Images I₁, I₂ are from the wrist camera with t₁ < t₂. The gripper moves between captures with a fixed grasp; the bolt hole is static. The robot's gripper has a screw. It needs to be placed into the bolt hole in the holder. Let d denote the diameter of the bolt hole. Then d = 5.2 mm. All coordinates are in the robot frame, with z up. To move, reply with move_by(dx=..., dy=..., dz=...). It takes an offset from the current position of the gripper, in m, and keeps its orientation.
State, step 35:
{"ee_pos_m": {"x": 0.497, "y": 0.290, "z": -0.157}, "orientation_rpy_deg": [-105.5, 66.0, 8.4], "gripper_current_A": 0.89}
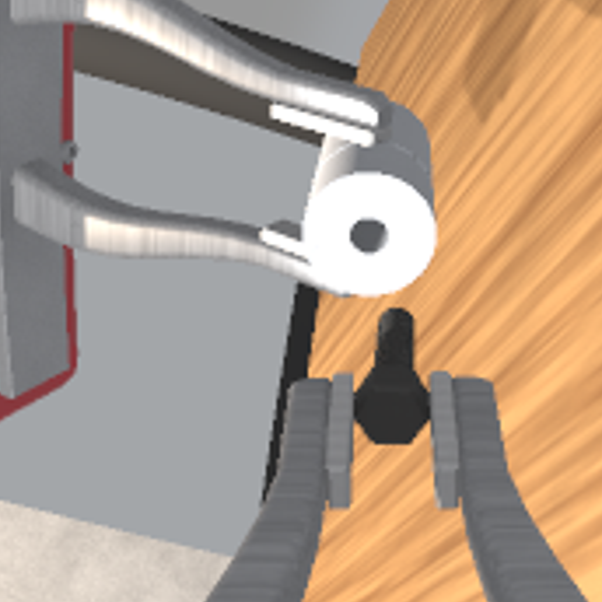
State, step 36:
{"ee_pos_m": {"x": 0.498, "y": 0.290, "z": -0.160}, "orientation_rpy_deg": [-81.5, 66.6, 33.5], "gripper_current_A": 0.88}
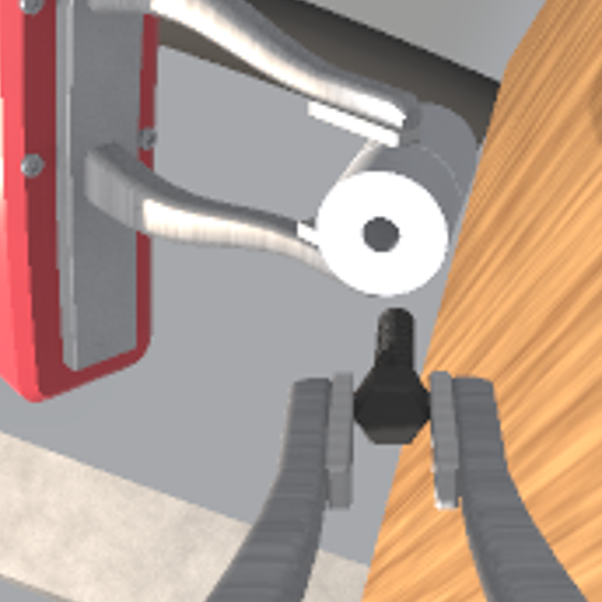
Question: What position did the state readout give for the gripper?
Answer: {"x": 0.498, "y": 0.290, "z": -0.160}

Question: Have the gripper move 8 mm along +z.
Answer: move_by(dx=0.000, dy=0.000, dz=0.008)

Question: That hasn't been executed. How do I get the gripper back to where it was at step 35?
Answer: move_by(dx=-0.001, dy=0.000, dz=0.003)
